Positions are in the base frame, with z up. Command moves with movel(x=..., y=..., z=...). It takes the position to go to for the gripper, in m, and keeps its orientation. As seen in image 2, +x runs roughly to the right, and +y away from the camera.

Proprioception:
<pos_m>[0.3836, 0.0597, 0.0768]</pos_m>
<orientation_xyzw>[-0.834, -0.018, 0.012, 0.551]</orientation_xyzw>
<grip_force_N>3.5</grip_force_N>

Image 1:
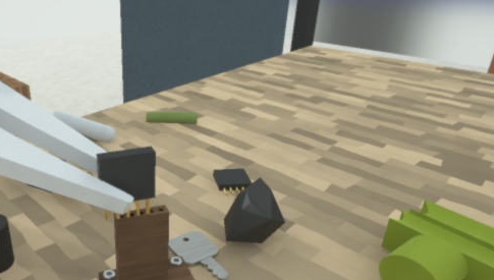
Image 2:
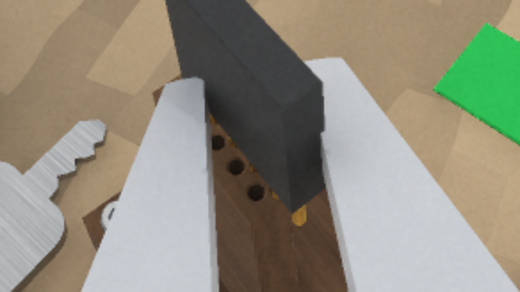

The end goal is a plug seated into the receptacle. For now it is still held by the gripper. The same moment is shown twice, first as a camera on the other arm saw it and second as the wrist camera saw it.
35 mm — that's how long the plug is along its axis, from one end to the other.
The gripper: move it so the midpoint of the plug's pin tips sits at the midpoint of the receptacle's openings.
movel(x=0.3779, y=0.0650, z=0.0758)
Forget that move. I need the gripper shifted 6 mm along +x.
movel(x=0.3896, y=0.0597, z=0.0768)
